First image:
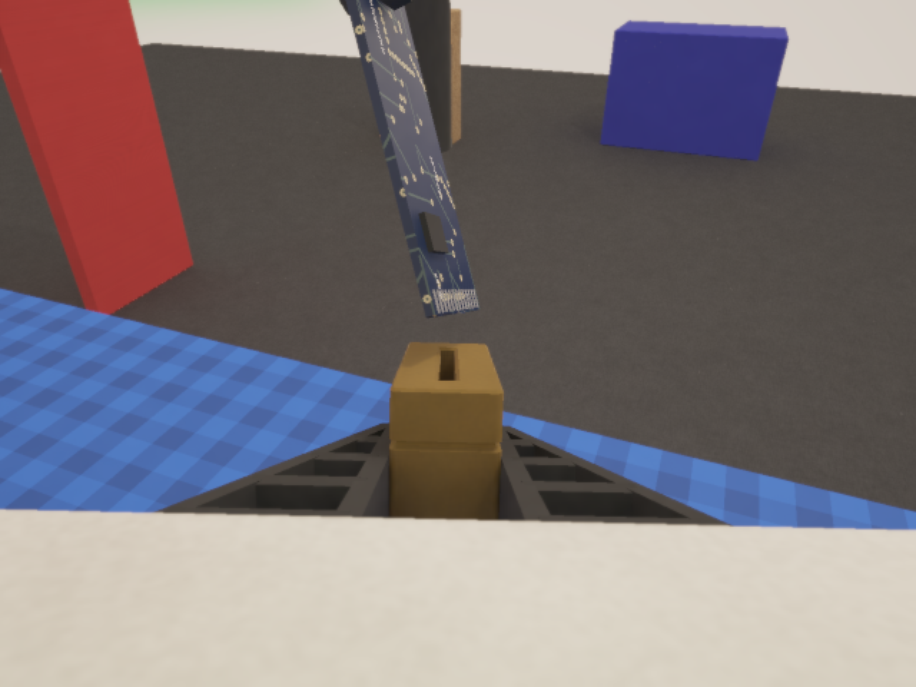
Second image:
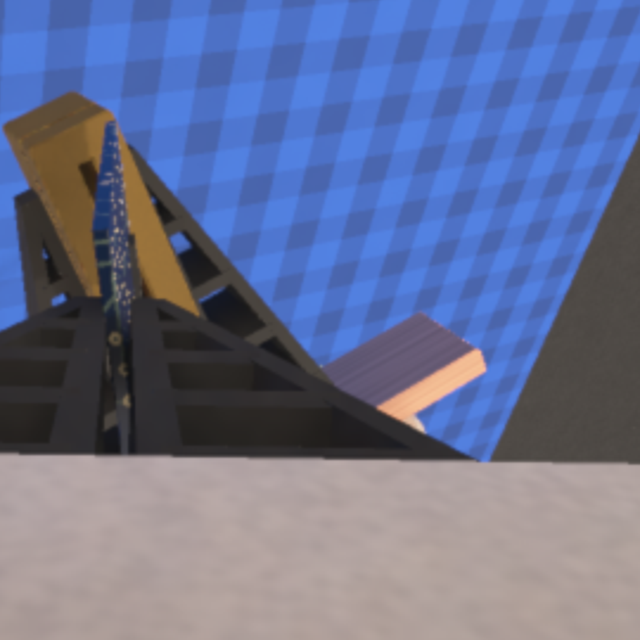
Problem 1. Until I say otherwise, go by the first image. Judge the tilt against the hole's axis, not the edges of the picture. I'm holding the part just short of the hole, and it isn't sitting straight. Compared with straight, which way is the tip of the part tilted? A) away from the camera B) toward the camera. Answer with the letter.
B
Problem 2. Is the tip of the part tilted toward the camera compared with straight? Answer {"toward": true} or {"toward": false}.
{"toward": true}
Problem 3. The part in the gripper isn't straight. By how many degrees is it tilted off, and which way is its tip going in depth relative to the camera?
8°, tip toward the camera
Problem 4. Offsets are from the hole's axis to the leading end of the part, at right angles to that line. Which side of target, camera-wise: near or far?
Far.
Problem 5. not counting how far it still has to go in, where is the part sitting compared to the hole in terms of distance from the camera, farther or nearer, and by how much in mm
farther, 7 mm
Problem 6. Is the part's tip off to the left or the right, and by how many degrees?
The right, 16°
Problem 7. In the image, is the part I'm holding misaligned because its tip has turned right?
Yes
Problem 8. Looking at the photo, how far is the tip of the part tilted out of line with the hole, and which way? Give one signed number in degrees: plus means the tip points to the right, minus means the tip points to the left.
16°
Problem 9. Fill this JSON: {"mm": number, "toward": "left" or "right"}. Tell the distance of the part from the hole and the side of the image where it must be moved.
{"mm": 1, "toward": "left"}
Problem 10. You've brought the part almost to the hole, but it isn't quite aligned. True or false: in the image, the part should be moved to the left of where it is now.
True
